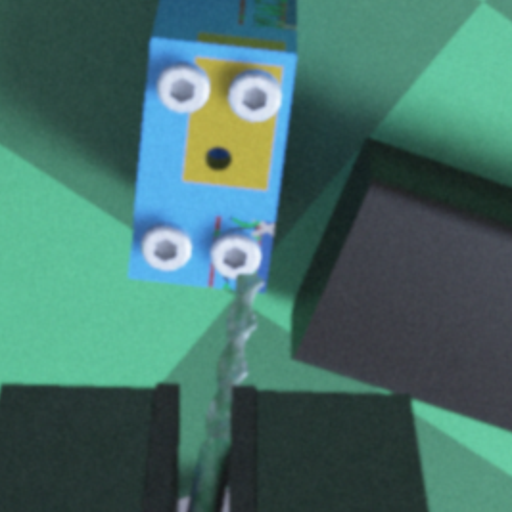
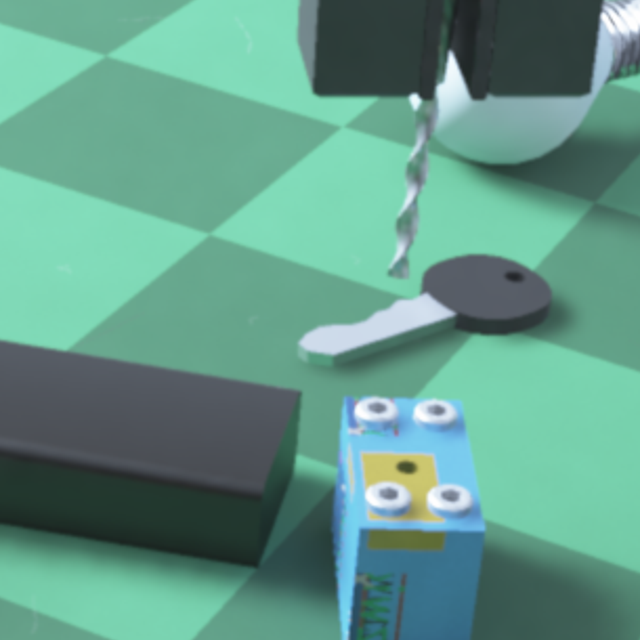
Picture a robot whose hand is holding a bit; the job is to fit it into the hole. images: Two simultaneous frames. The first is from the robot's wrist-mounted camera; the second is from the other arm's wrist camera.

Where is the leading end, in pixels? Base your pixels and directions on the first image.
[250, 279]
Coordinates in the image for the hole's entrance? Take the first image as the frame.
[218, 158]
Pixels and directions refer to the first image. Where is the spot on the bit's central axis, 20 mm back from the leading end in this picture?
[227, 397]
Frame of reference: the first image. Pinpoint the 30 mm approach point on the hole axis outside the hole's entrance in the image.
[205, 282]
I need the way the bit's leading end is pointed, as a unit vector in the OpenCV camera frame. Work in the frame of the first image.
[0.12, -0.44, 0.89]
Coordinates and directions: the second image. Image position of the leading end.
[397, 276]
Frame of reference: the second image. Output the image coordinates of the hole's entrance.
[407, 467]
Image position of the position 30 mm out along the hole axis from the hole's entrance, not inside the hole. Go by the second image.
[429, 282]
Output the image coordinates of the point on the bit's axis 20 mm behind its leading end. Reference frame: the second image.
[423, 136]
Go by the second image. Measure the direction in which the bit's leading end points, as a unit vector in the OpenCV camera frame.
[-0.18, 0.86, 0.47]
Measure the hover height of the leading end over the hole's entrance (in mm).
31.8
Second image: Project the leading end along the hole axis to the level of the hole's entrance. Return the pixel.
[376, 474]
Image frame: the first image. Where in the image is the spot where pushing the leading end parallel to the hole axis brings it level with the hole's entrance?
[257, 148]
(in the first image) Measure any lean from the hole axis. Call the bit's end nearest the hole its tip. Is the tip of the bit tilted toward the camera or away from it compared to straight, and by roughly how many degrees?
Toward the camera, 4°
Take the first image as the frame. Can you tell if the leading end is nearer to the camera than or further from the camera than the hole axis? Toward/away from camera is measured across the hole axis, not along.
Nearer
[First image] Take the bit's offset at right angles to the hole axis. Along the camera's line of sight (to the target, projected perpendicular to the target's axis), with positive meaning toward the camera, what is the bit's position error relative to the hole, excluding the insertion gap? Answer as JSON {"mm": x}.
{"mm": 1.8}
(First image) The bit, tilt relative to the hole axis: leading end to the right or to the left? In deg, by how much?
4° right
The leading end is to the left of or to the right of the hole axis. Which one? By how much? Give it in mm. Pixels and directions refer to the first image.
4.6 mm right
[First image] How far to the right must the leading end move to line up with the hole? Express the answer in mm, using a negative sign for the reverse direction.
-4.6
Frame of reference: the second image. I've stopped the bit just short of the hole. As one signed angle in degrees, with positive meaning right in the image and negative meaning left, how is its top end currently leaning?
4°
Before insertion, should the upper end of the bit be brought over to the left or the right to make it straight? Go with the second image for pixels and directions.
left
